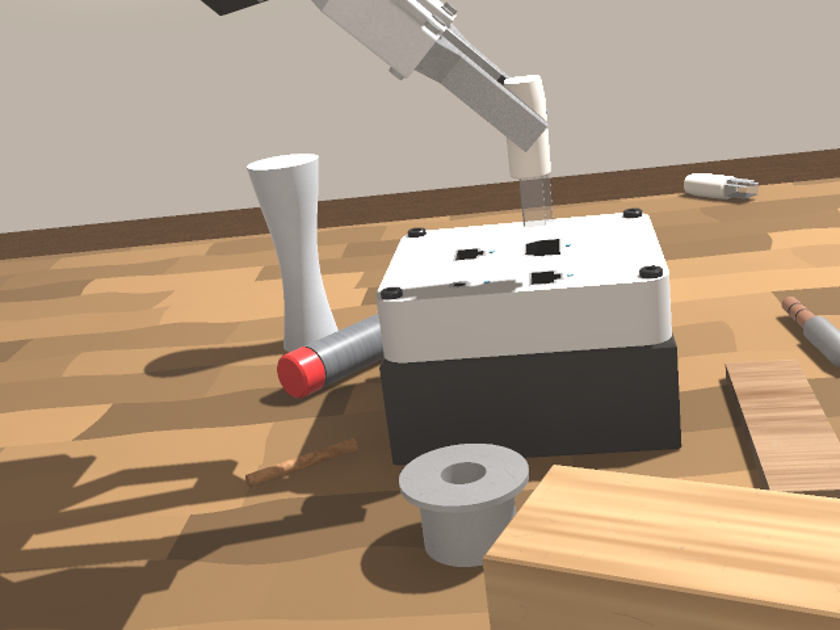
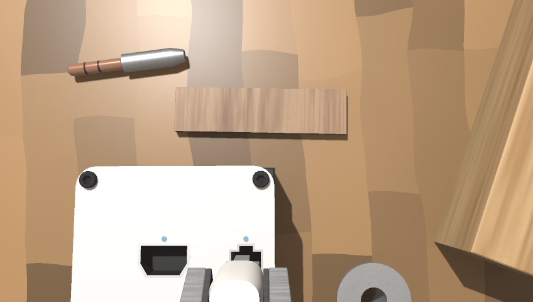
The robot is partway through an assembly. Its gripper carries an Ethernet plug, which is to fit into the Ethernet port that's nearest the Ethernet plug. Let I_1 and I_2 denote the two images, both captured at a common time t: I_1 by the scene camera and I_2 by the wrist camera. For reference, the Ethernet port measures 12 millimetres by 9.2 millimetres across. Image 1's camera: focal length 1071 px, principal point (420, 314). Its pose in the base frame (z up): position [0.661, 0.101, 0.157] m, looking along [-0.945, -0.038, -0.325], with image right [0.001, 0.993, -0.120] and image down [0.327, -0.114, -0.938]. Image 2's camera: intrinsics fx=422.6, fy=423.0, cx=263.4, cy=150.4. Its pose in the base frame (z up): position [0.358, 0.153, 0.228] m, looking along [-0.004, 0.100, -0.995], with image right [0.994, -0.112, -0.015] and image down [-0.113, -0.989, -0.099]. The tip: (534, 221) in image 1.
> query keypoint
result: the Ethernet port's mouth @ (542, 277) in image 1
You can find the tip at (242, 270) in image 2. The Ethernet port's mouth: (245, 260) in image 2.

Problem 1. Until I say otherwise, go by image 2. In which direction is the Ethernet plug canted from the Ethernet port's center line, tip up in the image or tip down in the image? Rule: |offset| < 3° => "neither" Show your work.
Tip at (242, 270)
30 mm back along its center line: (237, 289)
If it were straight, that would be at (235, 289)
The difference has a component of 0.1 px down in the image
At about 3.58 px/mm, that's 0.1 / 3.58 = 0.0 mm
Its tail end leans asin(0.0 / 30) = 0° that way
Answer: neither
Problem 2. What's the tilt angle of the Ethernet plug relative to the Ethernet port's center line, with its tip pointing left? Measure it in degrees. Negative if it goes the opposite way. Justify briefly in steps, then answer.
Tip at (242, 270)
30 mm back along its center line: (237, 289)
If it were straight, that would be at (235, 289)
The difference has a component of 1.6 px right
At about 3.48 px/mm, that's 1.6 / 3.48 = 0.5 mm
Its tail end leans asin(0.5 / 30) = 1° that way, so its tip points left
Answer: 1
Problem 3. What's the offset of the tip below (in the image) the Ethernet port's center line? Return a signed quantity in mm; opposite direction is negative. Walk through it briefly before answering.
Tip at (242, 270), Ethernet port at (245, 260)
Gap along the axis ≈ 18.0 mm
Pushed straight in, it lands at (245, 262)
Its miss has a component of 2.1 px down in the image
Scale that way ≈ 2.55 px/mm
Offset = 2.1 / 2.55 = 0.8 mm
Answer: 0.8
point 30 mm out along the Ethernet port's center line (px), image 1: (534, 182)
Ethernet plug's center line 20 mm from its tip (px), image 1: (529, 156)
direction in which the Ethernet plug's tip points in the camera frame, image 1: [0.12, 0.93, 0.34]
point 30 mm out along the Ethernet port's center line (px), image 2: (240, 274)
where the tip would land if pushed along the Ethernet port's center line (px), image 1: (539, 278)
